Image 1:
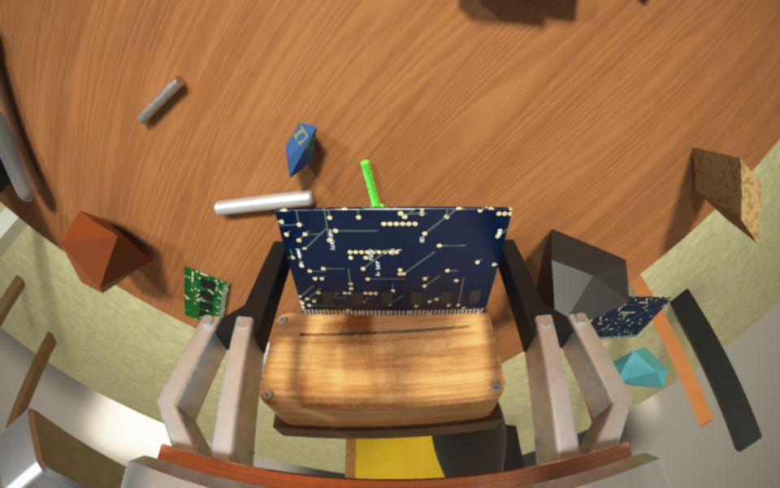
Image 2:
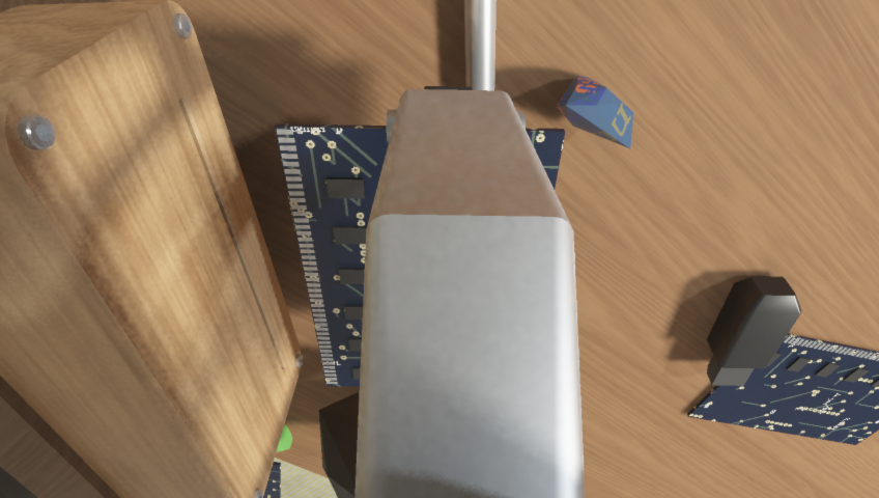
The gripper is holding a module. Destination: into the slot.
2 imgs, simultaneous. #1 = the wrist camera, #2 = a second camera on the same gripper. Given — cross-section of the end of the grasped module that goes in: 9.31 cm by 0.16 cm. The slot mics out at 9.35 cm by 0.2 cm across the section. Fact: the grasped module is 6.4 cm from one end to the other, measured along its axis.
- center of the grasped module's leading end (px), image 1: (394,314)
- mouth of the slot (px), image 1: (383,331)
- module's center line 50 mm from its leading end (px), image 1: (393,237)
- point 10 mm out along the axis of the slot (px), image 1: (382,321)
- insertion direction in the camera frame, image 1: [0.06, 0.76, 0.65]
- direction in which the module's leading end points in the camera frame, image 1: [0.01, 0.78, 0.62]
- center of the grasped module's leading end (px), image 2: (306,281)
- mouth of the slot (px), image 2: (245,264)
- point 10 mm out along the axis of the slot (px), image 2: (281,264)
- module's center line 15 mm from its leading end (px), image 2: (360,282)
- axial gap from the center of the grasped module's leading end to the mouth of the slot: 15.4 mm
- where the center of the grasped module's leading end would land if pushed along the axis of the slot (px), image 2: (251,281)
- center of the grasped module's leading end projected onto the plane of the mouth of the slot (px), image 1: (395,330)
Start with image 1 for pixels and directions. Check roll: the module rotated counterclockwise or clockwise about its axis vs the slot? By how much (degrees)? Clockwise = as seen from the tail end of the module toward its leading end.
clockwise, 1°
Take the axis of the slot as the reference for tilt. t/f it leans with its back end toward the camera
false
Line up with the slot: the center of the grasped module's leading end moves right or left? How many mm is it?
left, 6.5 mm
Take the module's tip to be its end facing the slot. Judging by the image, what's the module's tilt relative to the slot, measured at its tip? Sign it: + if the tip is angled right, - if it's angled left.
-3°
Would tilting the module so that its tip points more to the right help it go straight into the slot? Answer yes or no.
yes
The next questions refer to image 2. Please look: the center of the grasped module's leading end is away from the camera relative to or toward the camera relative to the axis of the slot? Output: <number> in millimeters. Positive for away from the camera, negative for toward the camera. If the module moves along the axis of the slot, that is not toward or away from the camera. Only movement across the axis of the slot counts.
+4.5
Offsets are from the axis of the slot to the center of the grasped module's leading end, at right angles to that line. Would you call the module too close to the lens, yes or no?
No
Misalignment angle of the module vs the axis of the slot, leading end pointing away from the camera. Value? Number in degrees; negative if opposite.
-3
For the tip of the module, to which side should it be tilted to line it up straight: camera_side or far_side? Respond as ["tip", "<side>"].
["tip", "far_side"]
